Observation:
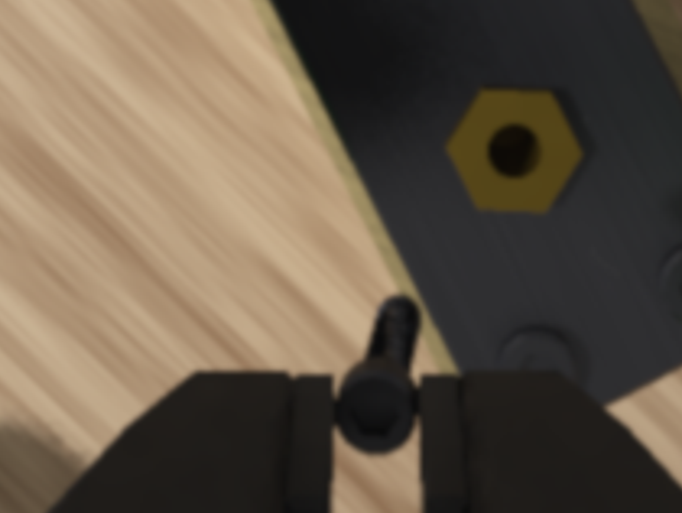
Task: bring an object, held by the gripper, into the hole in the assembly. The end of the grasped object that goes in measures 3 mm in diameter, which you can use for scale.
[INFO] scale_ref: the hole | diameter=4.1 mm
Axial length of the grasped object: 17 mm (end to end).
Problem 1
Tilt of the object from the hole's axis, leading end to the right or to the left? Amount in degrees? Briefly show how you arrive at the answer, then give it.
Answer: Leading end at (399, 316)
10 mm back along its center line: (385, 371)
If it were straight, that would be at (403, 373)
The difference has a component of 17.7 px to the left
At about 17.37 px/mm, that's 17.7 / 17.37 = 1.0 mm
Its tail end leans asin(1.0 / 10) = 6° that way, so its leading end points to the right
=> right, 6 degrees
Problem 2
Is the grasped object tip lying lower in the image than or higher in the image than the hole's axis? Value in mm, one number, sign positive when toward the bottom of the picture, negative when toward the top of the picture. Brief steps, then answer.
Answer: Leading end at (399, 316), hole at (514, 151)
Gap along the axis ≈ 24.3 mm
Pushed straight in, it lands at (392, 211)
Its miss has a component of 59.8 px toward the bottom of the picture
Scale that way ≈ 13.57 px/mm
Offset = 59.8 / 13.57 = 4.4 mm
=> 4.4
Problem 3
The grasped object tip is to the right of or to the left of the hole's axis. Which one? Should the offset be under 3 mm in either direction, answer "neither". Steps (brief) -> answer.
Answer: Leading end at (399, 316), hole at (514, 151)
Gap along the axis ≈ 24.3 mm
Pushed straight in, it lands at (392, 211)
Its miss has a component of 121.9 px to the left
Scale that way ≈ 13.43 px/mm
Offset = 121.9 / 13.43 = 9.1 mm
=> left
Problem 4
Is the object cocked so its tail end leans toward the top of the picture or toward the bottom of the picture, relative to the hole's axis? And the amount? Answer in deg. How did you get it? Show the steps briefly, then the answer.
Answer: Leading end at (399, 316)
10 mm back along its center line: (385, 371)
If it were straight, that would be at (403, 373)
The difference has a component of 0.8 px toward the top of the picture
At about 17.61 px/mm, that's 0.8 / 17.61 = 0.0 mm
Its tail end leans asin(0.0 / 10) = 0° that way
=> 0 degrees
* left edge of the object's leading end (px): (375, 316)
